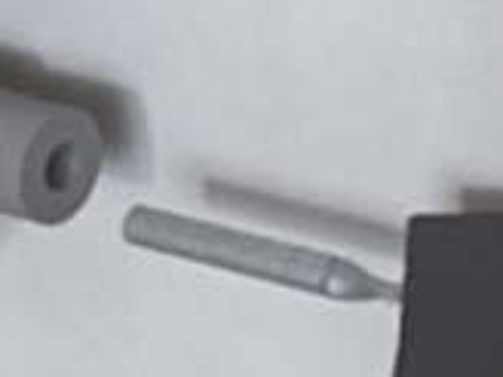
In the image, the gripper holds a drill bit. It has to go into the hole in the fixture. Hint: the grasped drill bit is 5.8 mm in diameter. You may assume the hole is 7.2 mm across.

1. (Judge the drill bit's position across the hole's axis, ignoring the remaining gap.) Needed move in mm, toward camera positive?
5.6 mm

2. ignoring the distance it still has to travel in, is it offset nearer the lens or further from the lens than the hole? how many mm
further from the lens, 5.6 mm

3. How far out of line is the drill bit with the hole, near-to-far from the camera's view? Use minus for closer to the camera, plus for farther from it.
+5.6 mm

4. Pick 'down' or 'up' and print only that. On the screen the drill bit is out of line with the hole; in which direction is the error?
down

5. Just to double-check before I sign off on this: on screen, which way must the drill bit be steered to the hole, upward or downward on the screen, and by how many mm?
Upward, 4.9 mm

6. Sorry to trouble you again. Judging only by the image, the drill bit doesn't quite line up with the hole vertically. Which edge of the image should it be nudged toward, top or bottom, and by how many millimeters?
Top, 4.9 mm

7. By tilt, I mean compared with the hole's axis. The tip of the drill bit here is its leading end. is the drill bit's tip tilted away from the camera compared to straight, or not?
no
